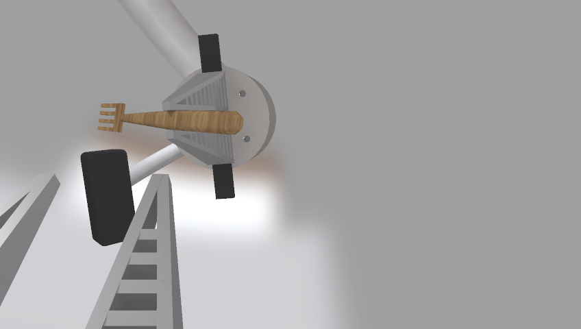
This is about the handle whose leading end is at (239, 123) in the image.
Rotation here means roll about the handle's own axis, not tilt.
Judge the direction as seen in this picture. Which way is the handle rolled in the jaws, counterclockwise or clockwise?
clockwise
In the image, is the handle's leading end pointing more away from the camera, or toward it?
toward
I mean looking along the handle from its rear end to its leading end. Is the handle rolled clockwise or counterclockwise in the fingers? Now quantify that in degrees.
13.8° counterclockwise
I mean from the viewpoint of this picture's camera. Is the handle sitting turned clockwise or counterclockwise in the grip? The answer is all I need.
clockwise
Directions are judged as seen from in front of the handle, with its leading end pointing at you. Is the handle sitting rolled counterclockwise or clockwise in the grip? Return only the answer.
clockwise
